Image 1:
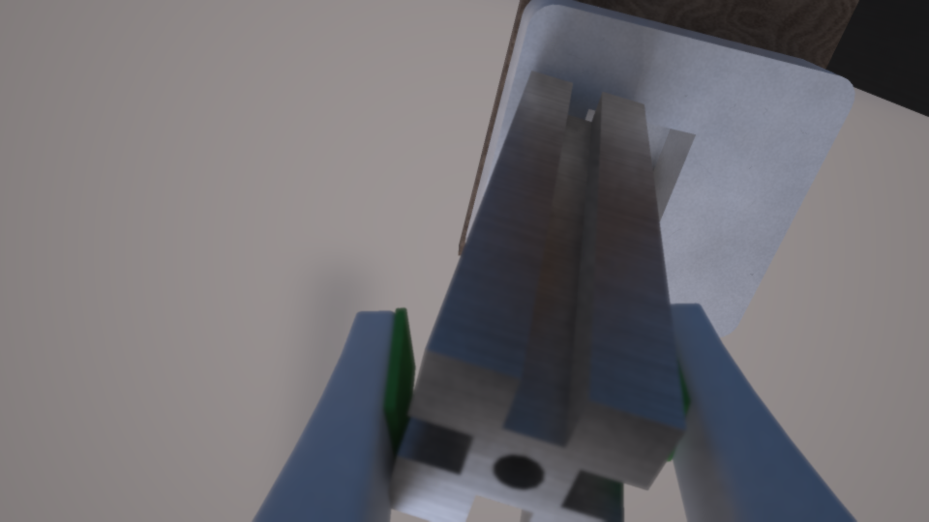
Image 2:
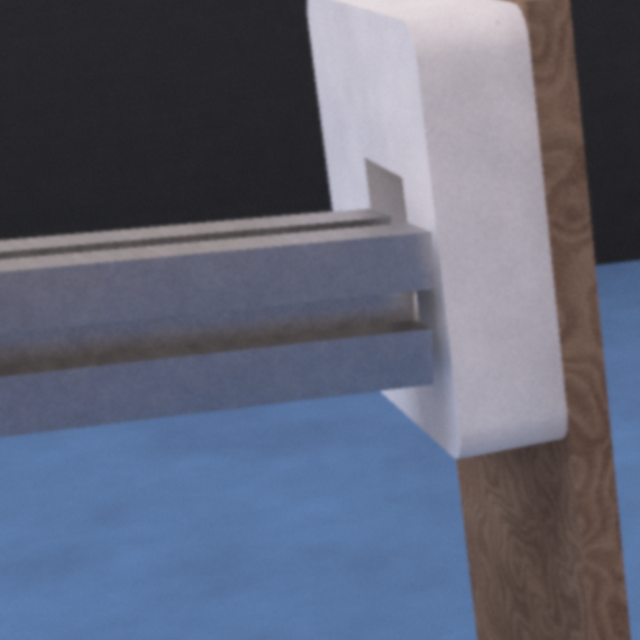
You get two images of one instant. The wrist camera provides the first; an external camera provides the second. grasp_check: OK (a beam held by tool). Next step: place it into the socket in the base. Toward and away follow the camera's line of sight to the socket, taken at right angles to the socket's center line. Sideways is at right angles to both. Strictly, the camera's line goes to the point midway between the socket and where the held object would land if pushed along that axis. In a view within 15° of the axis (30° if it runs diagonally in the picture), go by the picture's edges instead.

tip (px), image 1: (569, 140)
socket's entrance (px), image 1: (623, 173)
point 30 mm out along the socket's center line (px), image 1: (648, 219)
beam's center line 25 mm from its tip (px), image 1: (563, 179)
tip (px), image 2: (400, 294)
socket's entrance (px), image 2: (391, 240)
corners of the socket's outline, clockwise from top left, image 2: (364, 157), (402, 177), (420, 328), (381, 299)
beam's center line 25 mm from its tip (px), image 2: (282, 307)
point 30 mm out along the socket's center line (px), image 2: (249, 265)
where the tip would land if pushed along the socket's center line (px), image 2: (420, 291)
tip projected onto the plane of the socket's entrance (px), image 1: (567, 135)

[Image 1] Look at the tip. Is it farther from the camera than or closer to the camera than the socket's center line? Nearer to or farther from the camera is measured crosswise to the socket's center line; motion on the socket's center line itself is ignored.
closer

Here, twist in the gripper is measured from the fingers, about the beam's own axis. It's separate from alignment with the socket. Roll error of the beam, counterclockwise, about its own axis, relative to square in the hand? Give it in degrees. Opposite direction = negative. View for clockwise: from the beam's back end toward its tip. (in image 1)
-16

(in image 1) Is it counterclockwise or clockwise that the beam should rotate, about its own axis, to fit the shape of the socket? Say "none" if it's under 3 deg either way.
none

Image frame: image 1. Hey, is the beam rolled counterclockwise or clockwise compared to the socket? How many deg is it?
1 deg clockwise

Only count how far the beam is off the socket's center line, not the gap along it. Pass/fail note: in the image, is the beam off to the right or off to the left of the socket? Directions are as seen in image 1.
Off to the left

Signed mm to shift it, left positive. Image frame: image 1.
-9.2 mm
